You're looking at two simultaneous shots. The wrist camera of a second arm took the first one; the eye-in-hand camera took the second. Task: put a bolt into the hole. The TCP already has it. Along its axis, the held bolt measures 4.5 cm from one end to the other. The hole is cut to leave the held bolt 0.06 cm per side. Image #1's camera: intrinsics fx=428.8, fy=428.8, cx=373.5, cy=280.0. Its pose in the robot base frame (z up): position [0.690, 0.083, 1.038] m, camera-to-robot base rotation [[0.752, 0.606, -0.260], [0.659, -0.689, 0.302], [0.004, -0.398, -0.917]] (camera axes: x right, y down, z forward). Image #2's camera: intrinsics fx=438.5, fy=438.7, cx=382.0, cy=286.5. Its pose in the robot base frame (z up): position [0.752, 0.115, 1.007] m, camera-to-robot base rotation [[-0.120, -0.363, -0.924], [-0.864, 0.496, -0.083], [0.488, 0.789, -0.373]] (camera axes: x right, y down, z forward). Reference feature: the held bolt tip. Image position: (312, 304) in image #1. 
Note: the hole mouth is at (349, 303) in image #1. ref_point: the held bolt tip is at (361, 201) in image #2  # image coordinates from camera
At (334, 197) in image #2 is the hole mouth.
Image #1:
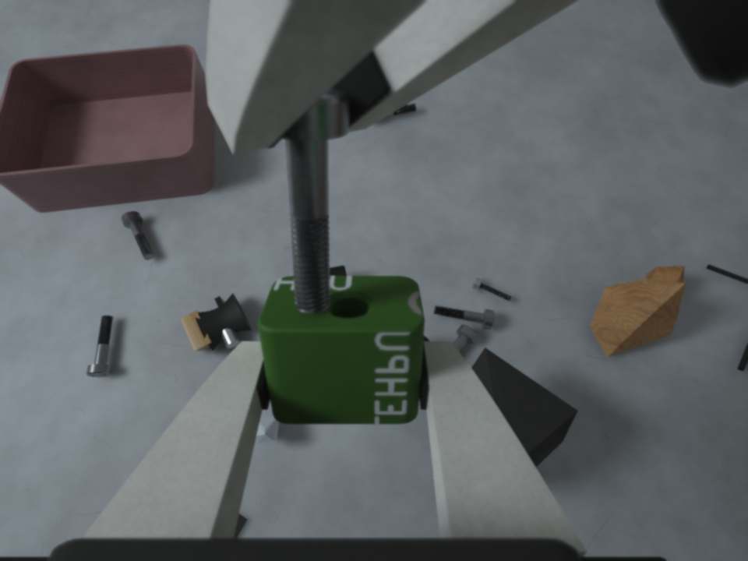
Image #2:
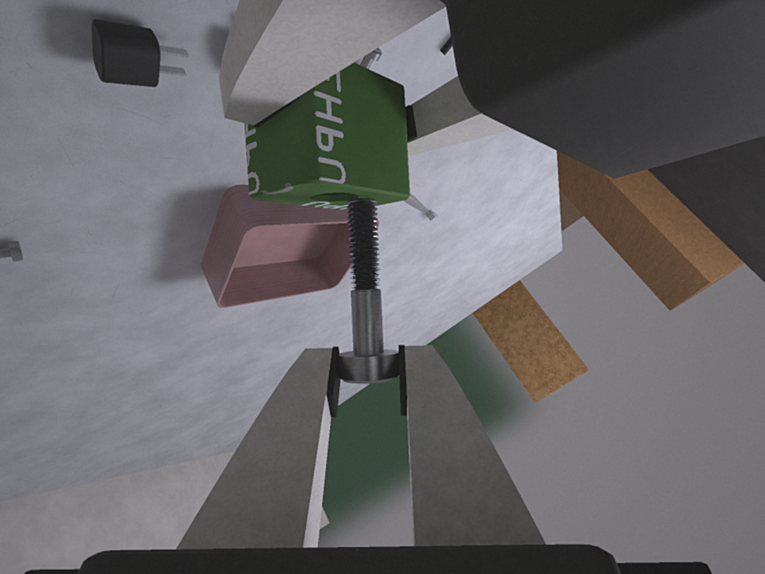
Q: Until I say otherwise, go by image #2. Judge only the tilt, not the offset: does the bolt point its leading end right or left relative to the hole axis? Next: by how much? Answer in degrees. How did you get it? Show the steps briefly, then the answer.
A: Leading end at (361, 201)
30 mm back along its center line: (367, 319)
If it were straight, that would be at (368, 319)
The difference has a component of 1.6 px left
At about 3.92 px/mm, that's 1.6 / 3.92 = 0.4 mm
Its rear end leans asin(0.4 / 30) = 1° that way, so its leading end points right
=> Right, 1°
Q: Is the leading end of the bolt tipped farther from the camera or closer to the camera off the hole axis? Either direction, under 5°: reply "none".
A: none
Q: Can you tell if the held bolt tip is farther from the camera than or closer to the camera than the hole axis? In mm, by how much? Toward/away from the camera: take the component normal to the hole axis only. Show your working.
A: Image #2: leading end at (361, 201), hole at (334, 197)
Image #1: leading end at (312, 304), hole at (349, 303)
Let g be the gap along the axis, d the offset away from image #2's camera, and s the offset to the right in image #2
s ≈ 6.7 mm
In image #2 it looks 1.3 mm out along the axis: 0.98 g + 0.18 d - 0.01 s = 1.3
In image #1 it looks -8.3 mm across the axis (right is positive): -0.66 d - 0.76 s = -8.3
Solving: g = 0.5 mm, d = 4.9 mm
=> Farther, 4.9 mm
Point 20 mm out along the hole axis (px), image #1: (346, 222)
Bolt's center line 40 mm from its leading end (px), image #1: (306, 121)
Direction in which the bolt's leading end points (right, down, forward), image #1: [-0.05, 0.85, 0.52]
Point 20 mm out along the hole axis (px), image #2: (339, 279)
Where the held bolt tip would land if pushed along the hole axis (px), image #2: (361, 199)
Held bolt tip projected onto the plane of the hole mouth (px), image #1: (312, 306)
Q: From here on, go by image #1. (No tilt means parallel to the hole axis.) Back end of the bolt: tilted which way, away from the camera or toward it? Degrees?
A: Toward the camera, 2°
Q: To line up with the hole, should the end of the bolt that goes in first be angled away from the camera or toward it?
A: toward
